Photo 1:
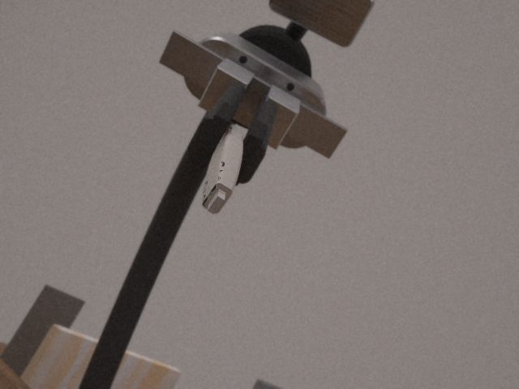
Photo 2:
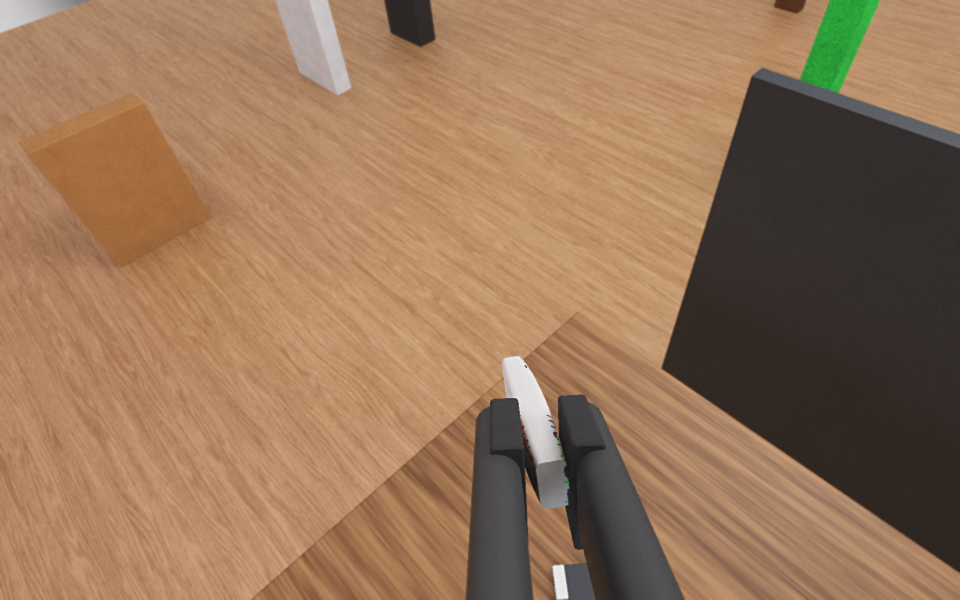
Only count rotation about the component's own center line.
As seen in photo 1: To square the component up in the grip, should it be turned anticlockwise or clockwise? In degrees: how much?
5° anticlockwise
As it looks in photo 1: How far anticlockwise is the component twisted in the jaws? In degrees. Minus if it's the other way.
-5
